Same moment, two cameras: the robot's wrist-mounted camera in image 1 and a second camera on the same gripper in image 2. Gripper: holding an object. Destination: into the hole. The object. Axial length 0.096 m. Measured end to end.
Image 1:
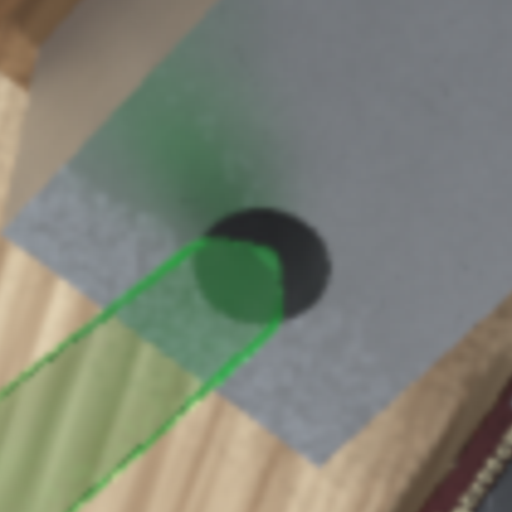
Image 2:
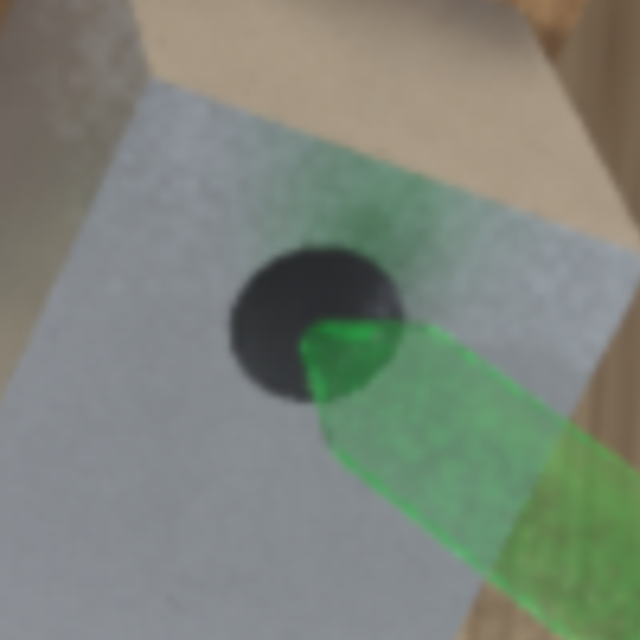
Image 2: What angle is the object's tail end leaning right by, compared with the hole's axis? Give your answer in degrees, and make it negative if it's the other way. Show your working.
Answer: Tip at [318, 341]
30 mm back along its center line: [577, 536]
If it were straight, that would be at [395, 576]
The difference has a component of 186.7 px right
At about 17.34 px/mm, that's 186.7 / 17.34 = 10.8 mm
Its tail end leans asin(10.8 / 30) = 21° that way, so its tip points left
=> 21

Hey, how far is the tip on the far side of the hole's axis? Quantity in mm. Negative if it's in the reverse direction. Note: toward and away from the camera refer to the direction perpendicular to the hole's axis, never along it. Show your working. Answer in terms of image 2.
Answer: Image 2: tip at [318, 341], hole at [317, 325]
Image 1: tip at [264, 261], hole at [261, 266]
Let g be the gap along the axis, d the offset away from image 2's camera, and s the offset to the right in image 2
s ≈ -0.2 mm
In image 2 it looks 1.1 mm out along the axis: 0.47 g + 0.88 d = 1.1
In image 1 it looks -0.5 mm out along the axis: 0.44 g - 0.9 d = -0.5
Solving: g = 0.7 mm, d = 0.9 mm
=> 0.9

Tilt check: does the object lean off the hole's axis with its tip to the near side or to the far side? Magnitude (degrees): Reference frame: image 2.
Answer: 6 degrees to the near side

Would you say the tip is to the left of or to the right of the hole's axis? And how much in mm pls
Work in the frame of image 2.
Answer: 0.2 mm left
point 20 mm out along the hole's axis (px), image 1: [261, 375]
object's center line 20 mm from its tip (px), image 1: [171, 339]
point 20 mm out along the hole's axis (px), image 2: [366, 473]
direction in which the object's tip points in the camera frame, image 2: [-0.62, -0.37, 0.70]
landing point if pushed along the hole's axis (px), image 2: [317, 337]
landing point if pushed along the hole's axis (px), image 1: [264, 257]
